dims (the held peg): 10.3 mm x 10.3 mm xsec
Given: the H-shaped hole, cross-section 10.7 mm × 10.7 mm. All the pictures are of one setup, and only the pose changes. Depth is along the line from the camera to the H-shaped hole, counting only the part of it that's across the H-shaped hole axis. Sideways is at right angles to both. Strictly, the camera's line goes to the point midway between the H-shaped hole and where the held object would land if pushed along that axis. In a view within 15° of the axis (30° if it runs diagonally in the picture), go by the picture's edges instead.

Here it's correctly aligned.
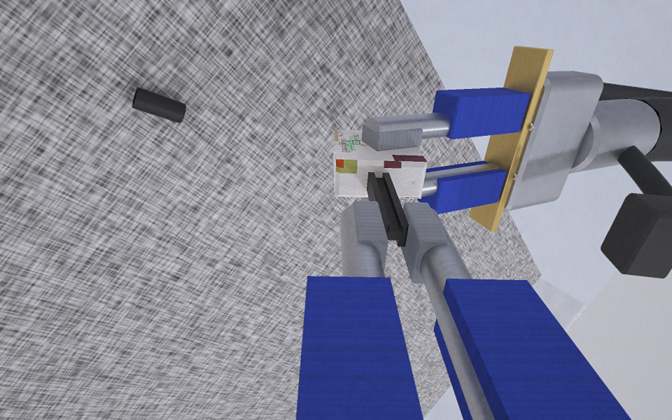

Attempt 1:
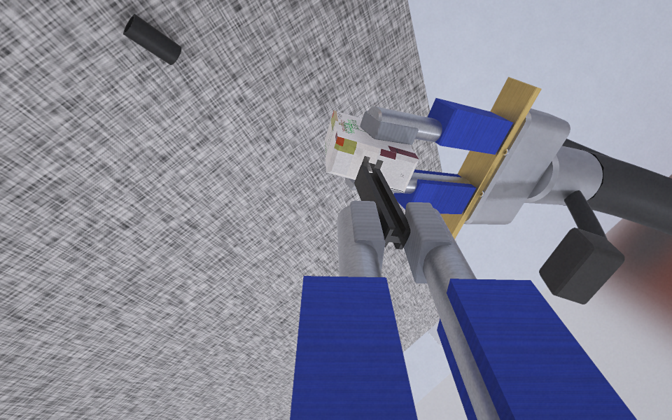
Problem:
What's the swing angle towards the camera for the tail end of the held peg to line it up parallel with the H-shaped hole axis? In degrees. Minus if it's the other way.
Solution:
7

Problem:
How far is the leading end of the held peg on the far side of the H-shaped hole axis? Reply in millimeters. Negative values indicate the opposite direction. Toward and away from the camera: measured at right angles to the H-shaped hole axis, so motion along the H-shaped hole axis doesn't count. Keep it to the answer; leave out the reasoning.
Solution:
-2

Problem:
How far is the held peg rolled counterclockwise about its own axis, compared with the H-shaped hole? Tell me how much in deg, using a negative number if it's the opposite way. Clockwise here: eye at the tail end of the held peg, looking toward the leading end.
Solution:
1

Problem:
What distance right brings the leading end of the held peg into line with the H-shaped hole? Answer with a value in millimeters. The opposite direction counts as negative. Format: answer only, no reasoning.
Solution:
3

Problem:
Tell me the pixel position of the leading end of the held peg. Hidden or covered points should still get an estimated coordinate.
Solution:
[366, 175]

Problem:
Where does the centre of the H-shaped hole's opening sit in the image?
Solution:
[370, 167]

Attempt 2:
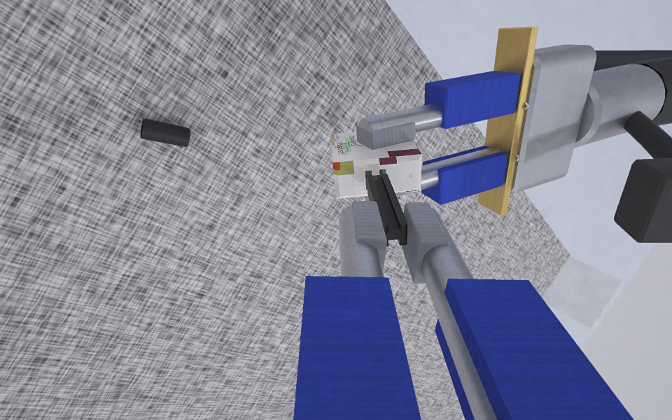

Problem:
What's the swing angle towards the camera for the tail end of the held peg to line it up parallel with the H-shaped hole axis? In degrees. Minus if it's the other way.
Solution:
0

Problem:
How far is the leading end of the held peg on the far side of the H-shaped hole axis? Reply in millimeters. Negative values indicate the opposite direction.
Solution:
0

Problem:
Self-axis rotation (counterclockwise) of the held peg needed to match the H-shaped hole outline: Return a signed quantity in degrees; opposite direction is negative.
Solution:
0

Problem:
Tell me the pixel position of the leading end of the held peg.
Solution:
[377, 183]

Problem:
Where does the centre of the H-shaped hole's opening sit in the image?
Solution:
[375, 179]

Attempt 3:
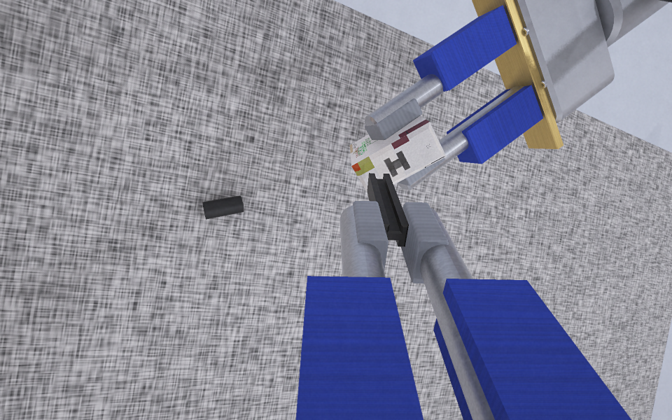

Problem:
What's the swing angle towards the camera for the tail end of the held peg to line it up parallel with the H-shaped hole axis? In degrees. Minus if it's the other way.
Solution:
7

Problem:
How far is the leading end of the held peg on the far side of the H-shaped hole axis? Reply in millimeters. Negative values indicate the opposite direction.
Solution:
2

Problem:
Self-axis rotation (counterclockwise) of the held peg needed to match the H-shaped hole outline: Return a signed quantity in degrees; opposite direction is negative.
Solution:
33

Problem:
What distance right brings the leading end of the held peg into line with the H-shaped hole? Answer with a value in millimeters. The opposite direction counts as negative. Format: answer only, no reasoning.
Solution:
13

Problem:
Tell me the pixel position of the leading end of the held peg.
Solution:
[377, 182]

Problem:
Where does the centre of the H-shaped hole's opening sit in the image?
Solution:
[397, 164]

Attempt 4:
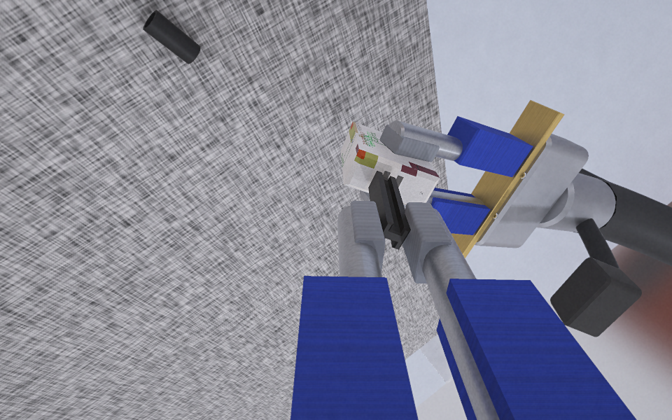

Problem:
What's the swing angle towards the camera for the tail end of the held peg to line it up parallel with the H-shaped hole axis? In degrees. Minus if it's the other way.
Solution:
-1

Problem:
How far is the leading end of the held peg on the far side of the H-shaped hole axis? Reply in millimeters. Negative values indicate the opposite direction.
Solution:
-3

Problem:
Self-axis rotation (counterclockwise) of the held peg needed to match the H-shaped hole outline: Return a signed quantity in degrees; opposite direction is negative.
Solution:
1

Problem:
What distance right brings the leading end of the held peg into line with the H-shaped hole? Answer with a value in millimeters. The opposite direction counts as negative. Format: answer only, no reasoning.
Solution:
4

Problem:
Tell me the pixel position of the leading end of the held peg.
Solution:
[381, 182]

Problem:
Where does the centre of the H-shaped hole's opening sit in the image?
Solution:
[390, 182]

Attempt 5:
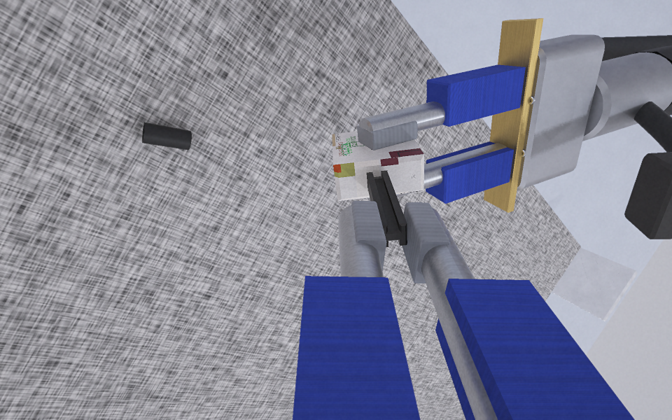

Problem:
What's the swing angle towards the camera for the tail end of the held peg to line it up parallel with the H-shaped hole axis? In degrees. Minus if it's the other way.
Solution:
0

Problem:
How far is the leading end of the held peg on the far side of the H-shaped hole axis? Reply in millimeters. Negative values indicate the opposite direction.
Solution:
0

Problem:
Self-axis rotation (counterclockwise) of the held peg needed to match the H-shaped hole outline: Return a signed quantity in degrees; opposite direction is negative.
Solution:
0

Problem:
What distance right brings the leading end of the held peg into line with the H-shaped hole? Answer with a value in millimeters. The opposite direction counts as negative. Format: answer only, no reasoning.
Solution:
0

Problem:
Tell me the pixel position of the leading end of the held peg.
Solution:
[377, 182]

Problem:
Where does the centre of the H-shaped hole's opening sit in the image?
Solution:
[377, 180]

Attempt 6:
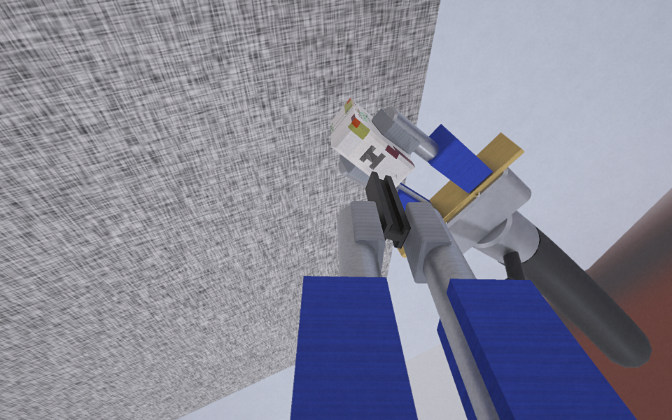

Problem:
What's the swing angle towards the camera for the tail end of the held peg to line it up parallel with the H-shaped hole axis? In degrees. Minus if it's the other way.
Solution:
0

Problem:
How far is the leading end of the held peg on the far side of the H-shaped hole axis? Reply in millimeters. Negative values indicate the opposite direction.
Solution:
4

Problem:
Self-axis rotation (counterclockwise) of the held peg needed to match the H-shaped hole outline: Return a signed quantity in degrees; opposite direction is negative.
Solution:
-23

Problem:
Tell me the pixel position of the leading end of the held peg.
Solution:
[377, 182]

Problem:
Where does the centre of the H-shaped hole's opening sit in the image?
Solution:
[372, 157]

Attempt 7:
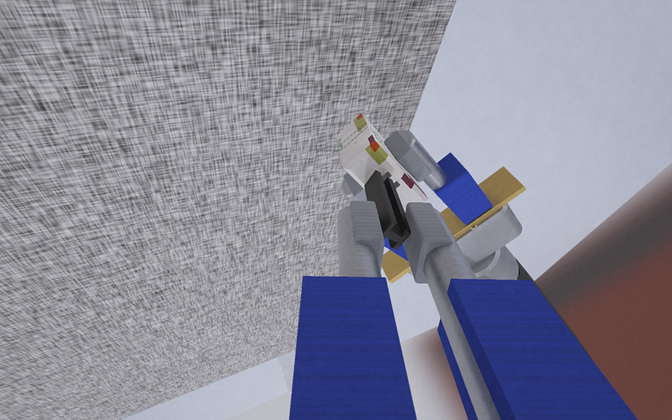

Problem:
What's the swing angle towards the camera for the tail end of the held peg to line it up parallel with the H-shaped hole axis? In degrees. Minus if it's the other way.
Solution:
-2

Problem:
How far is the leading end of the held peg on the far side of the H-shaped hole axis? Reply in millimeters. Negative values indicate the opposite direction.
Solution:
-4

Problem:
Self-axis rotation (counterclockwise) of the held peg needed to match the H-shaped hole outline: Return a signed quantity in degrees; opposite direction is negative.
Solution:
-15

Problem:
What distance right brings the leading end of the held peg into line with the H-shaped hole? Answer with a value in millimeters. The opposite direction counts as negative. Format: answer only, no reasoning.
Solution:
3

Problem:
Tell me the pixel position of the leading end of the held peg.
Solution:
[377, 182]

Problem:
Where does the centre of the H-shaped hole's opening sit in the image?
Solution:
[386, 184]
